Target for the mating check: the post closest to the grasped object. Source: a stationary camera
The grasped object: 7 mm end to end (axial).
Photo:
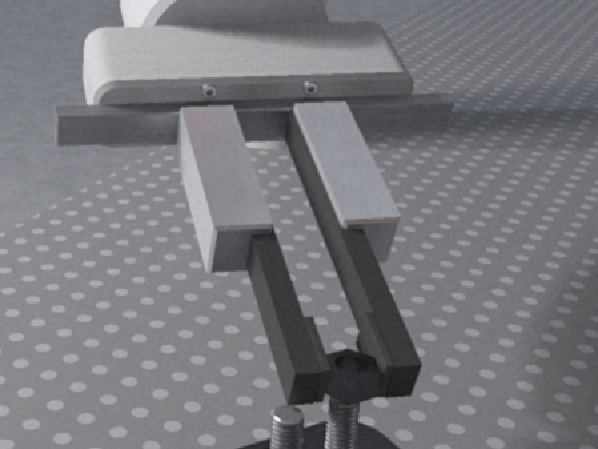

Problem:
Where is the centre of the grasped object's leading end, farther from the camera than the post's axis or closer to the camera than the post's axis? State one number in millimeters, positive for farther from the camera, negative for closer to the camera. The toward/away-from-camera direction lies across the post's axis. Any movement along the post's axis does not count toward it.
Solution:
-2.7
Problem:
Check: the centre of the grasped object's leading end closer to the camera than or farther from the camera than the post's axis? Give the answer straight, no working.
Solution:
closer
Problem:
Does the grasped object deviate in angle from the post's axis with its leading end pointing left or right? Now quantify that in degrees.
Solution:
0.0 degrees
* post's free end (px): [344, 396]
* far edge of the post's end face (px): [345, 388]
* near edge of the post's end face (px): [343, 405]
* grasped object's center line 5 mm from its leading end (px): [351, 370]
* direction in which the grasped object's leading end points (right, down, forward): [-0.01, 0.97, 0.26]
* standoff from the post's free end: 4.3 mm
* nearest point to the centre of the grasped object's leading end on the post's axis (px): [345, 381]
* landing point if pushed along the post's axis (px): [348, 403]
